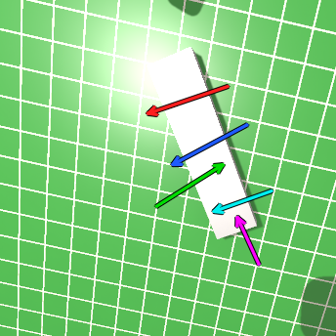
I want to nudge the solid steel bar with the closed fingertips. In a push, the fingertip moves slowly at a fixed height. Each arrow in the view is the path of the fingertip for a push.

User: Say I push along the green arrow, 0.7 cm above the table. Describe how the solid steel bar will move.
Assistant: It slides, and turns counterclockwise by about 25° (seen from above).
